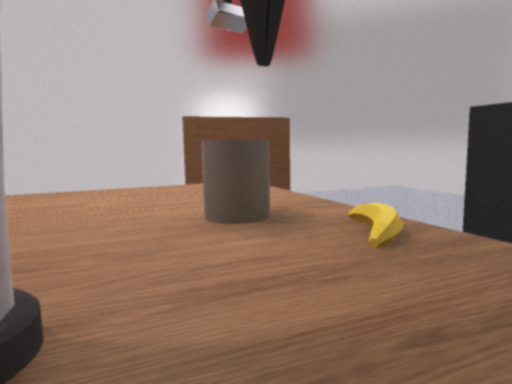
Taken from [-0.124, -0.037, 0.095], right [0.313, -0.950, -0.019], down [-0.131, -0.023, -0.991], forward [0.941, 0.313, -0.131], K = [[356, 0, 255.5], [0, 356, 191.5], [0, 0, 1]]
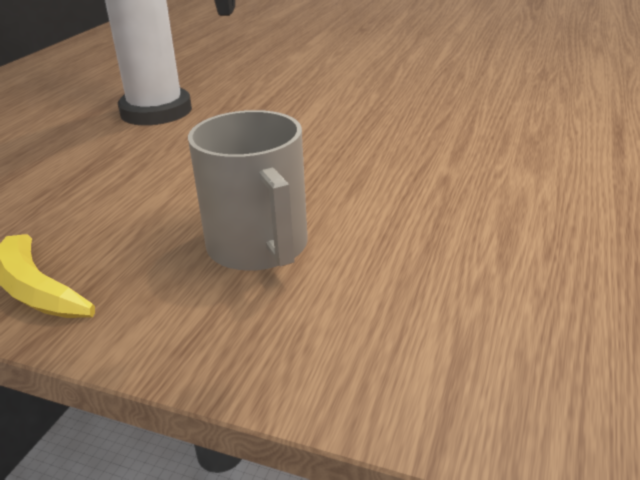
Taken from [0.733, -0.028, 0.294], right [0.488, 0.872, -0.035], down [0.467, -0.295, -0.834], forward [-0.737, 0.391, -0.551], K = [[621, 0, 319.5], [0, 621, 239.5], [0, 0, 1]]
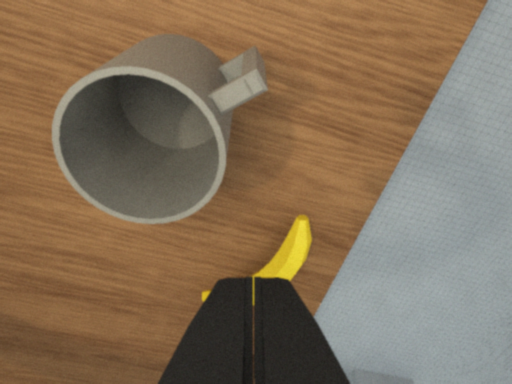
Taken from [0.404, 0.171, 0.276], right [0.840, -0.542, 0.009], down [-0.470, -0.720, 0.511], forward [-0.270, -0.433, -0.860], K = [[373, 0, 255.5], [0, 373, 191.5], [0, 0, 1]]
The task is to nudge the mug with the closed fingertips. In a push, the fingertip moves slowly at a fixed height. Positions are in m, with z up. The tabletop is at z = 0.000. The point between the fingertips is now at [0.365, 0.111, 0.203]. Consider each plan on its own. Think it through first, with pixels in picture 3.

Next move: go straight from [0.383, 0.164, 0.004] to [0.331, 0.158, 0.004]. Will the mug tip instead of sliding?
Center of mass: [171, 112]
Path: [231, 2] to [173, 55]
The push is 0.004 m up, and the edge of the base is 0.049 m past the center of mass.
Tipping takes table friction over about 12.2, and most tables have less.
Answer: No.

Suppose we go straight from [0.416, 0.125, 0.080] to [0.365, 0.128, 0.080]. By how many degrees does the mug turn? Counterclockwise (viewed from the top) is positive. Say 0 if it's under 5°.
Center of mass: [171, 112]
Path: [323, 46] to [235, 96]
Looking along the push, its line passes 0.002 m left of the center of mass.
That leaves almost no lever to turn it.
Answer: 0

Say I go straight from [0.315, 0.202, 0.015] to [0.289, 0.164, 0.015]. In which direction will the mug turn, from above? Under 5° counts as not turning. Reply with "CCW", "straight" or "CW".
Center of mass: [171, 112]
Path: [106, 11] to [119, 85]
Looking along the push, its line passes 0.040 m right of the center of mass.
Pushing on the right turns it counterclockwise.
Answer: CCW

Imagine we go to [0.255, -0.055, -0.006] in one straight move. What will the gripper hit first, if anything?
Path of the gripper's tip: [253, 285] to [251, 279]
Height above the table: 0.203 m to -0.006 m
After 0.254 m, a finger hits the banana at [260, 283].
Answer: The banana

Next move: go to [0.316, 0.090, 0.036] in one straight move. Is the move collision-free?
Path of the gripper's tip: [253, 285] to [210, 160]
Height above the table: 0.203 m to 0.036 m
After 0.108 m, a finger hits the mug at [215, 189].
Answer: No.

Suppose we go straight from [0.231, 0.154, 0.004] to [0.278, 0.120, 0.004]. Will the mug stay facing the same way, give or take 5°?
Center of mass: [171, 112]
Path: [75, 133] to [152, 137]
Looking along the push, its line passes 0.035 m right of the center of mass.
Pushing on the right turns it counterclockwise.
Answer: No
